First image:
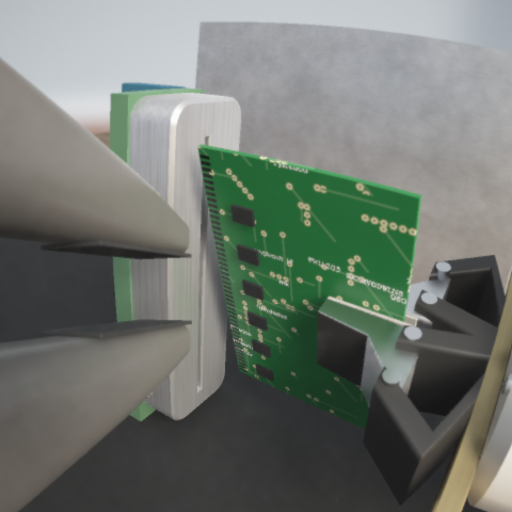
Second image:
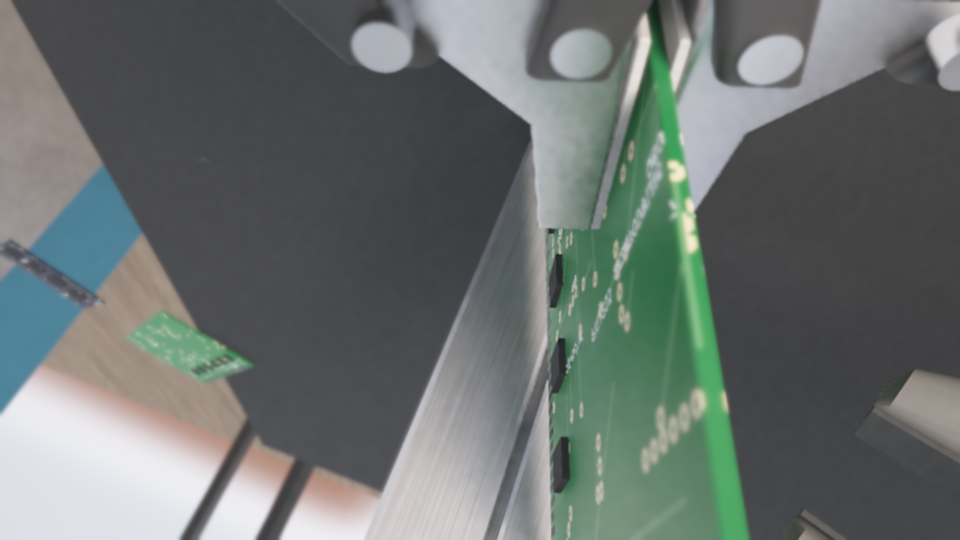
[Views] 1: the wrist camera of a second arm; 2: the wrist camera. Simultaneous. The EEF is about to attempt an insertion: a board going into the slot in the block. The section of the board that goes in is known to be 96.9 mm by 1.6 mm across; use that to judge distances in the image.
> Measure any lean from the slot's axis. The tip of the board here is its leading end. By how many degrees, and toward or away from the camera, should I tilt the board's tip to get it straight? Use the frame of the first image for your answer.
2.4 degrees, toward the camera.
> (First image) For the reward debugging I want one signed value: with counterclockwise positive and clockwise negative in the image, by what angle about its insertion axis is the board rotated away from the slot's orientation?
17.1°
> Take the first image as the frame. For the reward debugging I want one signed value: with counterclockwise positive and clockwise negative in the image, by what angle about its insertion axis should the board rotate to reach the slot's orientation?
-17.1°
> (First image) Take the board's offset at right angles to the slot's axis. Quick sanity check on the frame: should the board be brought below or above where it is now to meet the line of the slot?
Below
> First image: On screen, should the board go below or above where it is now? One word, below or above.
below
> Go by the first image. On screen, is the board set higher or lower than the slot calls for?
higher
